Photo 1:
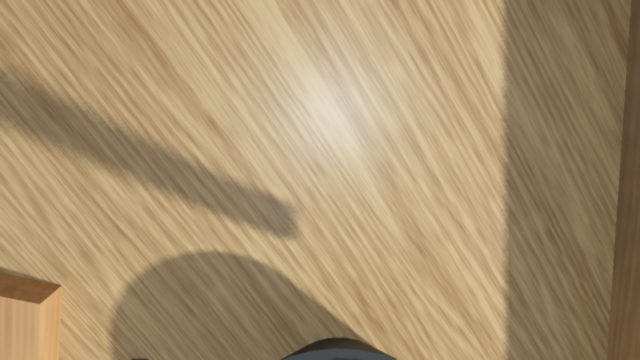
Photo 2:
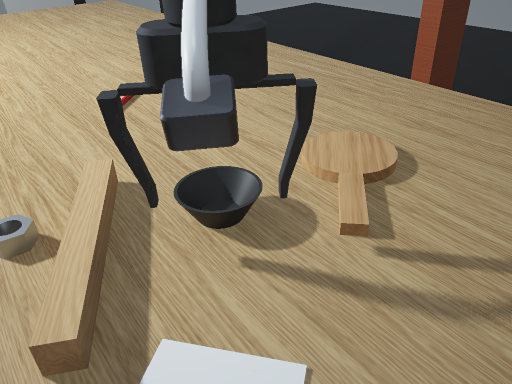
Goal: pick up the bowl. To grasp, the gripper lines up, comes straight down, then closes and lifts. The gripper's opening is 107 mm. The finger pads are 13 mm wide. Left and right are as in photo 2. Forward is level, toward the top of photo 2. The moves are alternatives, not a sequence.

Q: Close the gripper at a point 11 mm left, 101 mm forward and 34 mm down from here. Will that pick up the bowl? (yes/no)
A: no

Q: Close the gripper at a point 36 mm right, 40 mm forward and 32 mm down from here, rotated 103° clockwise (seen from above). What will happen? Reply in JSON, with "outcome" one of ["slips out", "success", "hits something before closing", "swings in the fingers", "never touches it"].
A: {"outcome": "slips out"}

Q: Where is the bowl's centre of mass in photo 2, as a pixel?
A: (219, 202)
